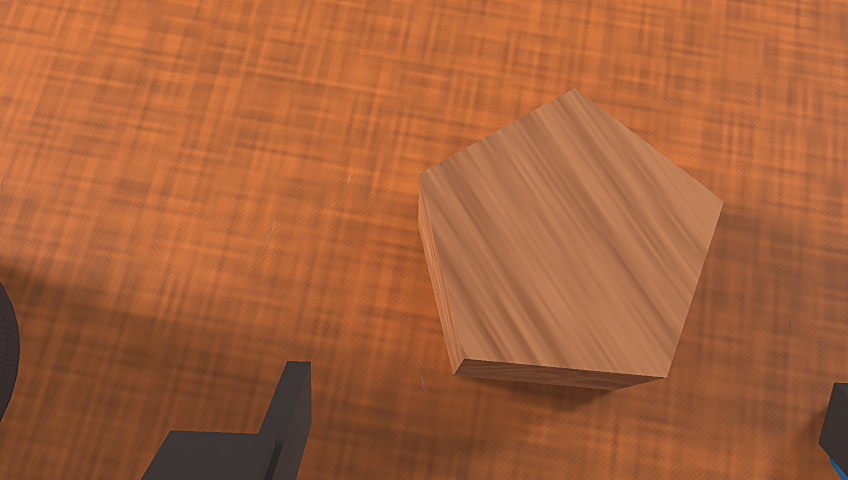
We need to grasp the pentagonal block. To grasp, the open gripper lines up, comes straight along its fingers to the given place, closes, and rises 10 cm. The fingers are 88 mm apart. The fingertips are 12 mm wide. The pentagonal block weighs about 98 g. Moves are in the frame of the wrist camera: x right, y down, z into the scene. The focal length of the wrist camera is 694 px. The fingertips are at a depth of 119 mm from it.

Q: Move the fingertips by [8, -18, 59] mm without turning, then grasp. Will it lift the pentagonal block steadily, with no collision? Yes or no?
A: Yes

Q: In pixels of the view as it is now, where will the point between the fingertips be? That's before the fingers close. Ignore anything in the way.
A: [551, 278]

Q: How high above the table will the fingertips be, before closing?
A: 32 mm
